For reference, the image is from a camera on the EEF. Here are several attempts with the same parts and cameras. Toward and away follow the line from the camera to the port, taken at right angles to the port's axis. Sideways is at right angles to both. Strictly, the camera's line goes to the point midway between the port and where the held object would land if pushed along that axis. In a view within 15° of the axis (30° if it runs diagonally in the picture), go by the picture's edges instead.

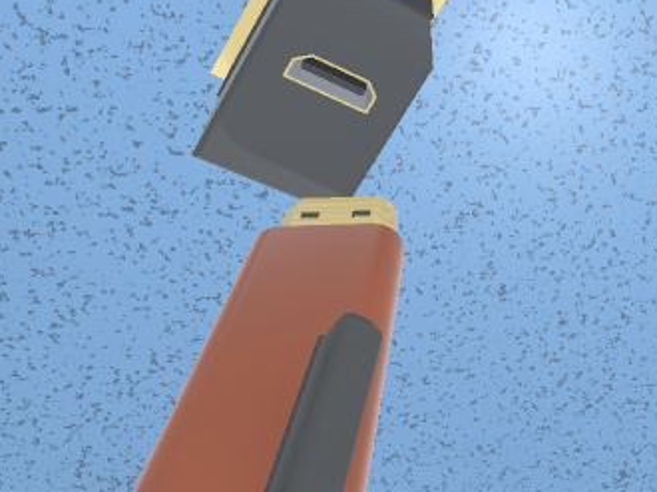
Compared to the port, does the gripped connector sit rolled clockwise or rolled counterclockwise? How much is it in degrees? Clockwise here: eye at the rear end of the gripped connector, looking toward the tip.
counterclockwise, 32°
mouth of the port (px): (333, 81)
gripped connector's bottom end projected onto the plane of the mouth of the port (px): (358, 92)

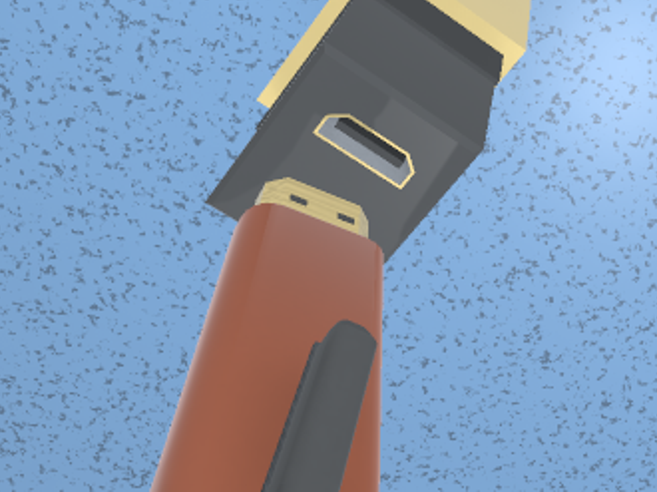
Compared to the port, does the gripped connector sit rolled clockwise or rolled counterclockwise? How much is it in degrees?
counterclockwise, 6°
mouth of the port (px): (368, 147)
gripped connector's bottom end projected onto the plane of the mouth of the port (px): (344, 148)

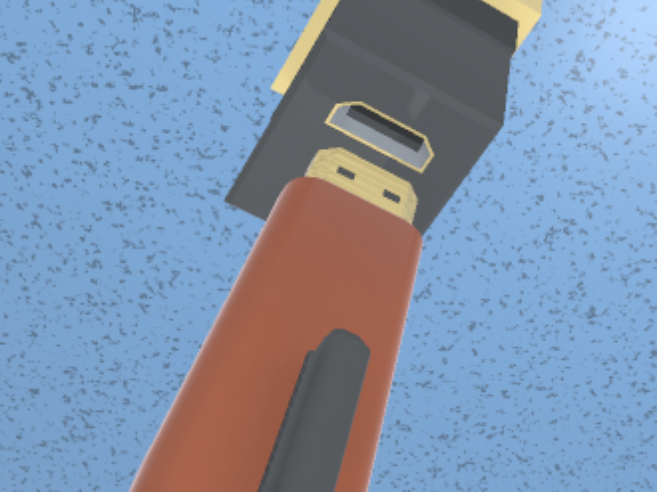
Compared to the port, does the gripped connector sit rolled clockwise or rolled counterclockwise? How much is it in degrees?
0°
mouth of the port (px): (383, 133)
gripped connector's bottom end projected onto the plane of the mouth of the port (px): (383, 133)

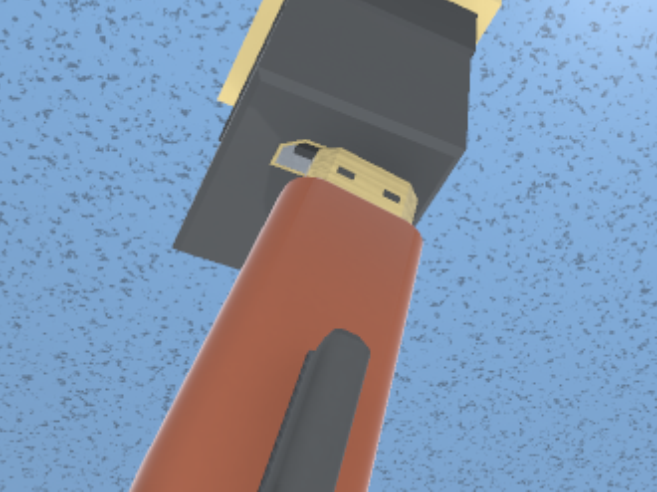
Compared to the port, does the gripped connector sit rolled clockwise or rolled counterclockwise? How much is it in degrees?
clockwise, 3°
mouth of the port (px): (336, 169)
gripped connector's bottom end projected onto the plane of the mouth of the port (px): (368, 172)

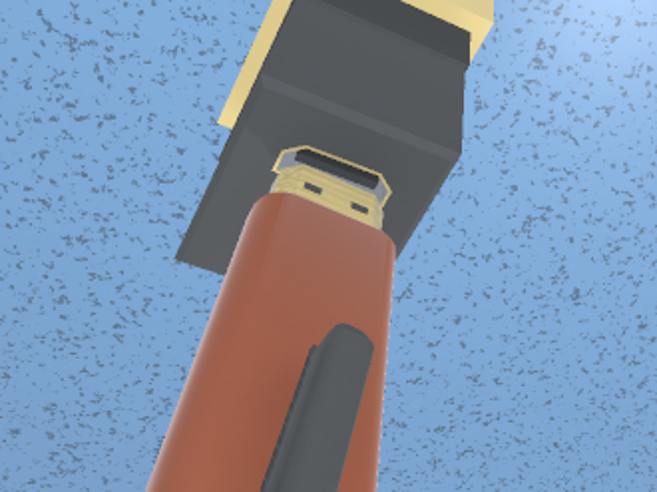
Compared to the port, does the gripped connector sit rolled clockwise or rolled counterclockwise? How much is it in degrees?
clockwise, 4°
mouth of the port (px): (335, 175)
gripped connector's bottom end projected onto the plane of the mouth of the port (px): (336, 175)

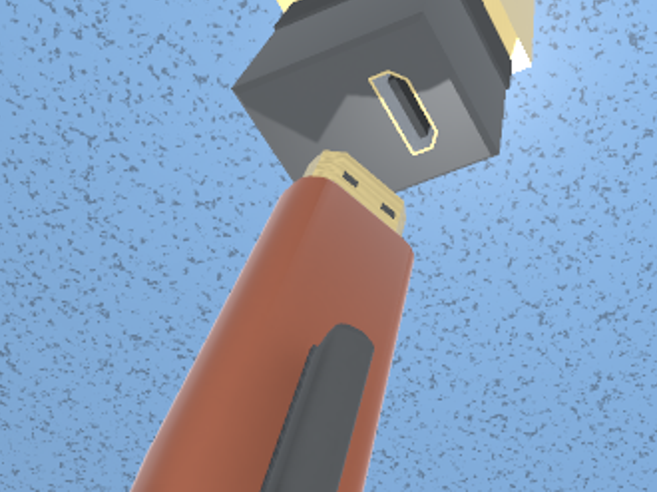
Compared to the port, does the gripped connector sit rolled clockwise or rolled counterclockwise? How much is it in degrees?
counterclockwise, 19°
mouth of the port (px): (407, 111)
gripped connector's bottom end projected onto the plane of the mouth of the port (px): (396, 95)

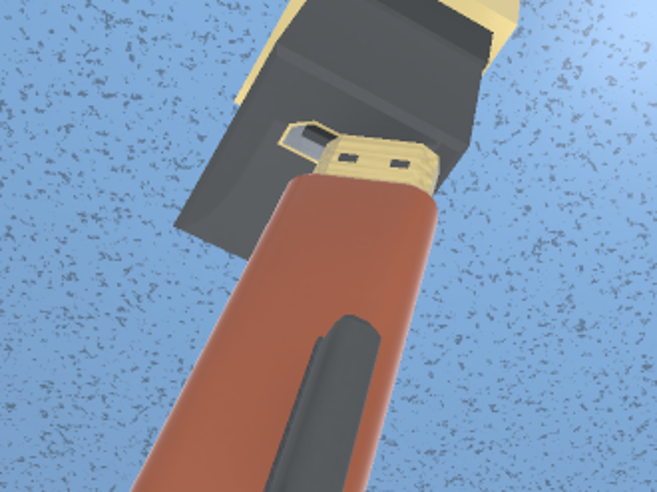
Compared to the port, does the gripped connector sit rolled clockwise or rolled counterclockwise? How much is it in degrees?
counterclockwise, 28°
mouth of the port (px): (340, 155)
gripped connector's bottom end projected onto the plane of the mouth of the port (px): (388, 137)
